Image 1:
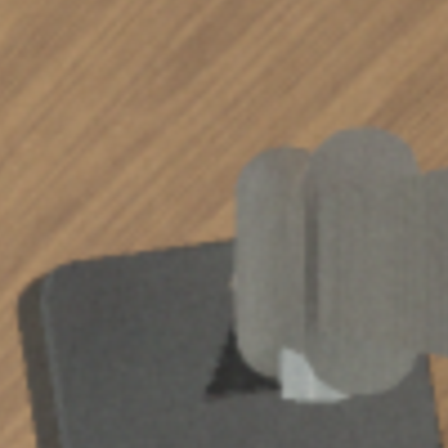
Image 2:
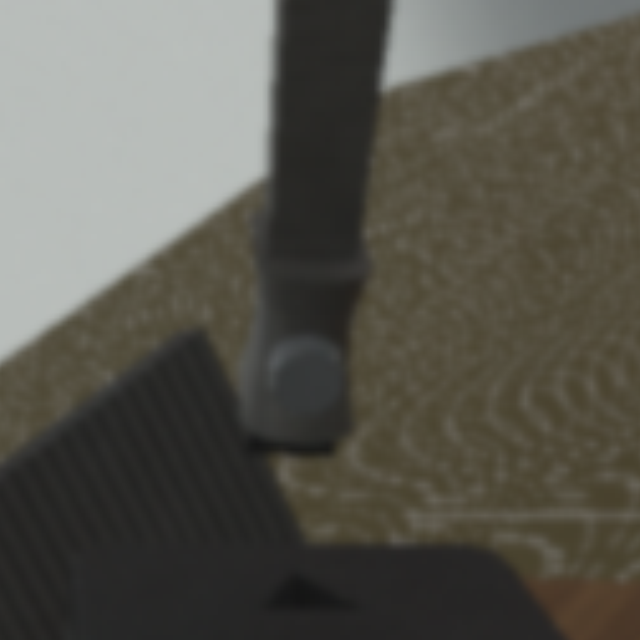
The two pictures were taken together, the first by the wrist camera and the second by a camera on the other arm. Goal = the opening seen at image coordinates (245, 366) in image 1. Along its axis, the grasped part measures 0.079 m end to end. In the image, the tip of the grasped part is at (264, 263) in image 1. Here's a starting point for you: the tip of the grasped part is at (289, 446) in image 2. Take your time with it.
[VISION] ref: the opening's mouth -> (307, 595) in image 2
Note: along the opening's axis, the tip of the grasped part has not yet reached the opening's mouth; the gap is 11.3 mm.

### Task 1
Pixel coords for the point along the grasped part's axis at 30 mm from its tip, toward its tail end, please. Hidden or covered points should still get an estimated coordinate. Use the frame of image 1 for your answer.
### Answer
(425, 261)

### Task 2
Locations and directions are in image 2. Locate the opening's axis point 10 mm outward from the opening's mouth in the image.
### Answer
(315, 494)

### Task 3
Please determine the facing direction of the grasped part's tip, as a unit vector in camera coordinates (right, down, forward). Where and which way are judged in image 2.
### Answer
[0.00, 0.87, 0.49]

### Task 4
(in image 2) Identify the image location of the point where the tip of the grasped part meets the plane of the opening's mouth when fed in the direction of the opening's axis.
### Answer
(281, 555)

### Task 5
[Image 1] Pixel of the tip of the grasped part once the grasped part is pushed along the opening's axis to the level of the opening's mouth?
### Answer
(225, 275)

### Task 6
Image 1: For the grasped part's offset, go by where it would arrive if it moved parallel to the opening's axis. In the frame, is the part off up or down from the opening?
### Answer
up

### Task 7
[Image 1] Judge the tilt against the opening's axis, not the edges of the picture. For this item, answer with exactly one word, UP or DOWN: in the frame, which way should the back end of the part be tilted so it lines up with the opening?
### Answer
UP

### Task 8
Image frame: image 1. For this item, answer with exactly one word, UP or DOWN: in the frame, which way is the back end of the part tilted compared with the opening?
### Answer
DOWN

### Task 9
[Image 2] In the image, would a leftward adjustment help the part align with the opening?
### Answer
No

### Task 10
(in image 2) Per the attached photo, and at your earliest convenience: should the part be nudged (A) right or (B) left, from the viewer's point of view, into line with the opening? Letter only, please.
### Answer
A
